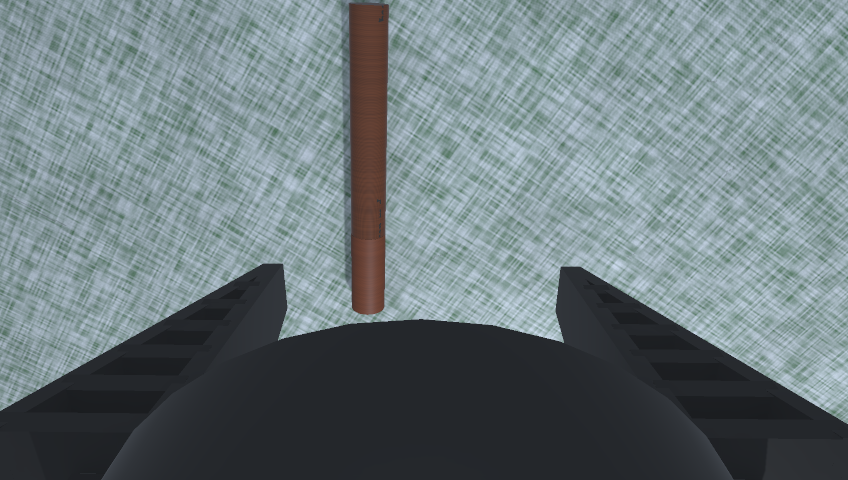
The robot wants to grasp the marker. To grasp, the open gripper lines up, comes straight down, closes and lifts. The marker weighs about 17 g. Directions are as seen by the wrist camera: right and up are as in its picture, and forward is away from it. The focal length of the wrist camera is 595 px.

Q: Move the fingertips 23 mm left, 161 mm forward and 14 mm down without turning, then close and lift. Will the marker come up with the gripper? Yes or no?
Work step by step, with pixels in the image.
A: Open fingertips: (313, 288) and (439, 289)
Their height above the table: 3 mm
Way in: clear.
The fingers overlap it by 14 mm from their tips.
Width at the pads: 15 mm
Once gripped, the pads press on it head-on.
Weight: about 17 g
Center of mass: (368, 172), 63 mm horizontally from the middle of where it's gripped
The pads can hold that.
Answer: Yes
